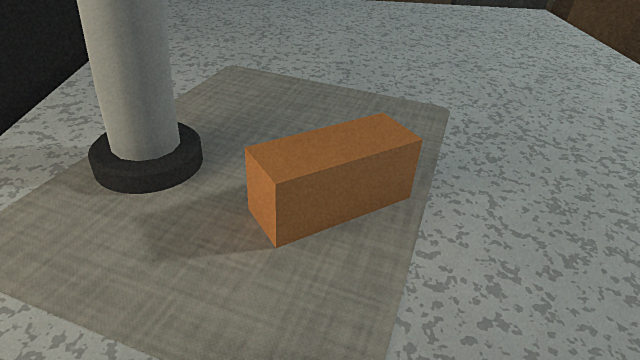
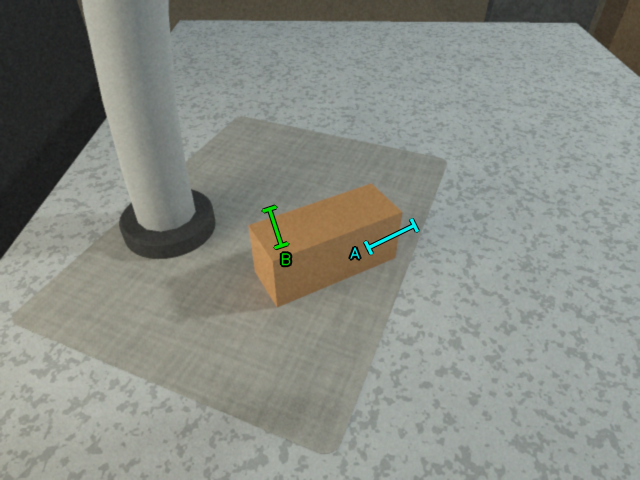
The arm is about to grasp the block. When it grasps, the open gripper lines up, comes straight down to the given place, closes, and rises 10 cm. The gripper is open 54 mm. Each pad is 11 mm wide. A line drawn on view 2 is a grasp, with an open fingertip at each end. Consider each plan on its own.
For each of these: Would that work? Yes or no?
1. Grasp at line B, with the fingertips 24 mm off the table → No
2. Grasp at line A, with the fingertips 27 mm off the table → No
